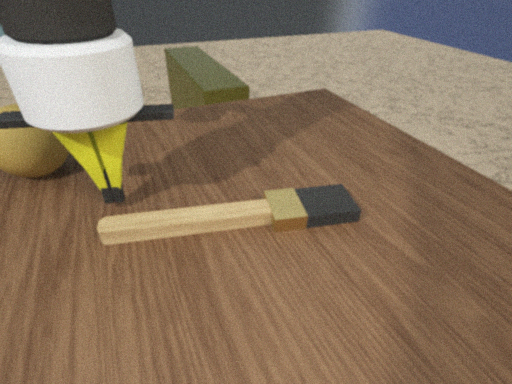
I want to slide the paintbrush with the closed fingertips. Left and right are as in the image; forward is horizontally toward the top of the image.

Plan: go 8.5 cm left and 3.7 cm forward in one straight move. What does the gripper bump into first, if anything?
The ball
